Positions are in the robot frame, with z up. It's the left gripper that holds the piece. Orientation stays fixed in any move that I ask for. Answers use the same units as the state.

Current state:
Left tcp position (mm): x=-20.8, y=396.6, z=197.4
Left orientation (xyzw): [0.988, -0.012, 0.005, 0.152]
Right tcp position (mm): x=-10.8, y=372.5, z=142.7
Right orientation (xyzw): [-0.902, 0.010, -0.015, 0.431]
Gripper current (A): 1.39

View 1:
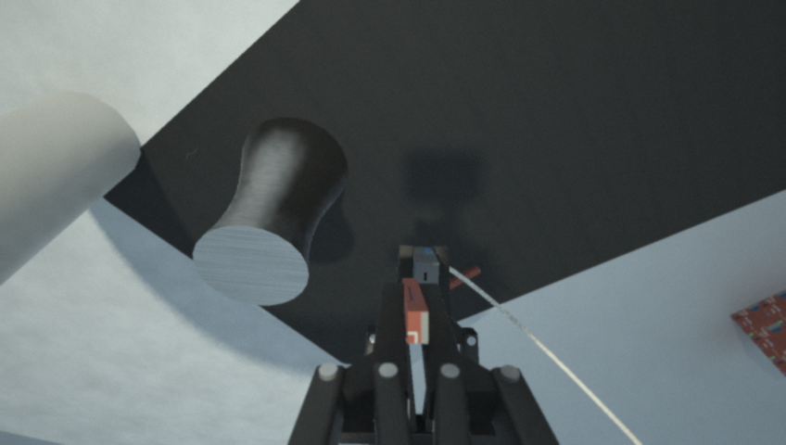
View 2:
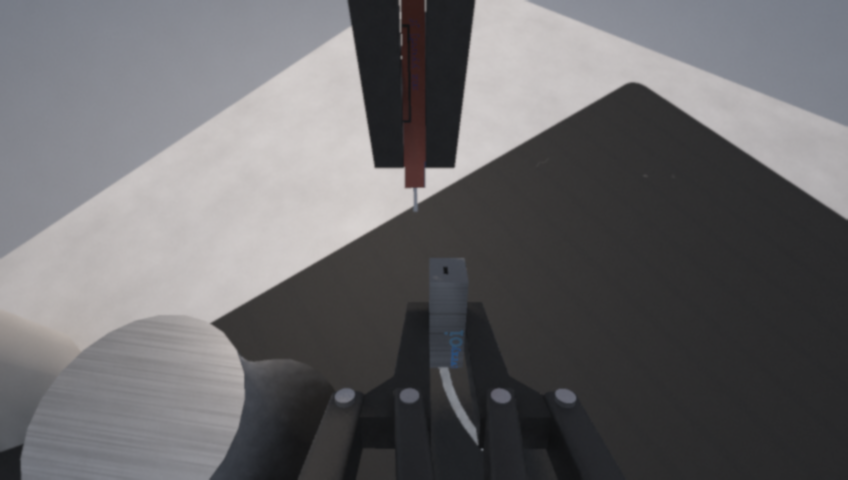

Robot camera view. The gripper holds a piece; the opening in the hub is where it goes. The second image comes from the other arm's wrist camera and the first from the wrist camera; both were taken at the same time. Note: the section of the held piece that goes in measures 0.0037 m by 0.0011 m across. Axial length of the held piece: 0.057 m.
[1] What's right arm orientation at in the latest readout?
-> [-0.902, 0.010, -0.015, 0.431]
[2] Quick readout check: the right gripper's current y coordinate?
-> 372.5
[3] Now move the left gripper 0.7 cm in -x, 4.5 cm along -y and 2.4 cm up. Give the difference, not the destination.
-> x=-7.0, y=-45.0, z=24.0
